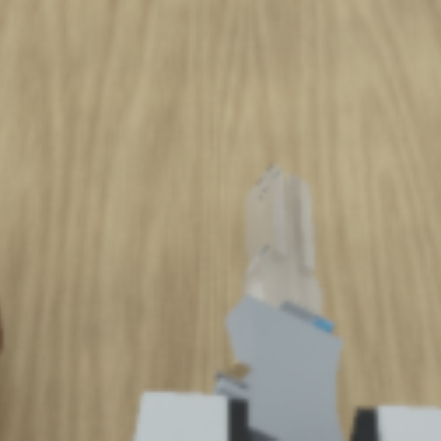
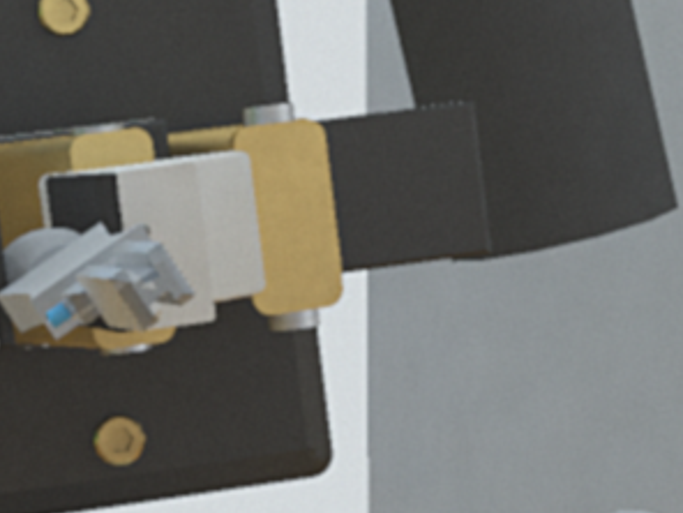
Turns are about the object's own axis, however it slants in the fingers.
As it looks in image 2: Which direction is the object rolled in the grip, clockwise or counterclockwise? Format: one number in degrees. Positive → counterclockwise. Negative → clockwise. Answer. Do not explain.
27.0

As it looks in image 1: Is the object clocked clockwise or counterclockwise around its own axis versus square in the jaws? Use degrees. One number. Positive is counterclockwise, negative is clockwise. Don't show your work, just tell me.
-27.0

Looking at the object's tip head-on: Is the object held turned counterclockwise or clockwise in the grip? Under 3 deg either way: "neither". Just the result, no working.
Counterclockwise

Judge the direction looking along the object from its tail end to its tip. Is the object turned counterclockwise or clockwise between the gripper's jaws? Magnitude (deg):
27.0 deg clockwise
